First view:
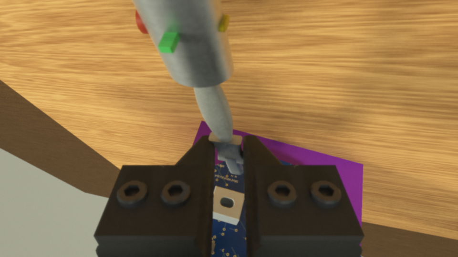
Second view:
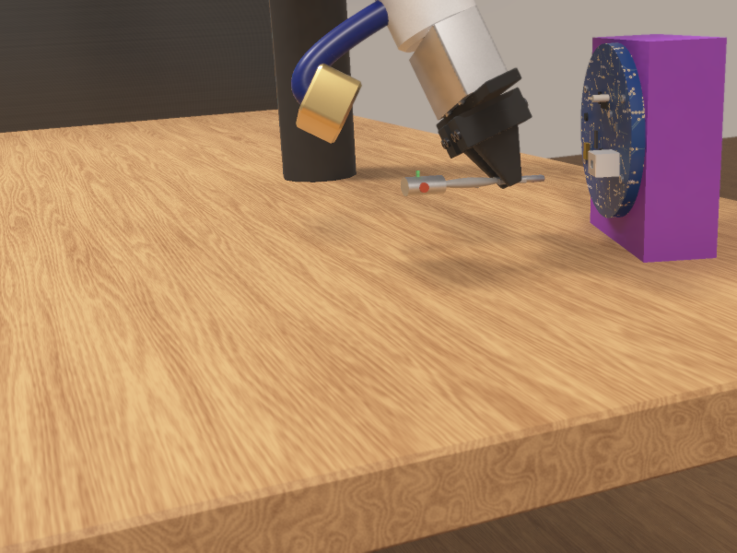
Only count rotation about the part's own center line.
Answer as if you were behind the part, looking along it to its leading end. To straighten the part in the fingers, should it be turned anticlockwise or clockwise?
Anticlockwise
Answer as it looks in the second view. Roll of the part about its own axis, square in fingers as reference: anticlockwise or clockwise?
Clockwise
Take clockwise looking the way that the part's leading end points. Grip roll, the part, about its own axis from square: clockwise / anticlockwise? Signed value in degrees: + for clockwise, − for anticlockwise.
14
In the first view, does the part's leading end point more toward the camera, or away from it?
Away
